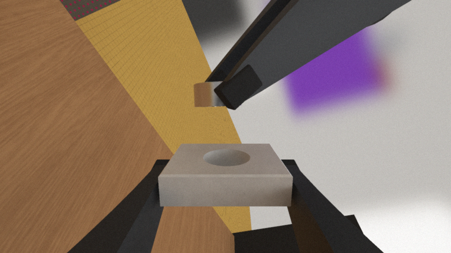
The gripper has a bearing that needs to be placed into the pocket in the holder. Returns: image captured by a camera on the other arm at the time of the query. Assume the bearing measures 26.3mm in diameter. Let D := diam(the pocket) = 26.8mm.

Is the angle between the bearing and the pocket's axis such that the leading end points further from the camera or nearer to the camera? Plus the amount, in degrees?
7° nearer

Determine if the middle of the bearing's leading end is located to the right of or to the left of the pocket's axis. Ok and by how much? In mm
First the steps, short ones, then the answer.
Leading end at [218, 106], pocket at [226, 156]
Gap along the axis ≈ 28.4 mm
Pushed straight in, it lands at [218, 154]
Its miss has a component of 8.2 px to the left
Scale that way ≈ 1.73 px/mm
Offset = 8.2 / 1.73 = 4.7 mm
Answer: 4.7 mm left

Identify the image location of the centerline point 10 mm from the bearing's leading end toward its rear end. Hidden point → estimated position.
[217, 88]

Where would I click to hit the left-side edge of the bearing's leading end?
[194, 107]

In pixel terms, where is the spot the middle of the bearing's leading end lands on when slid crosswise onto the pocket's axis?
[226, 107]

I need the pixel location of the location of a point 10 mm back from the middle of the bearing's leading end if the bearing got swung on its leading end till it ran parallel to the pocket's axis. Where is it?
[218, 88]
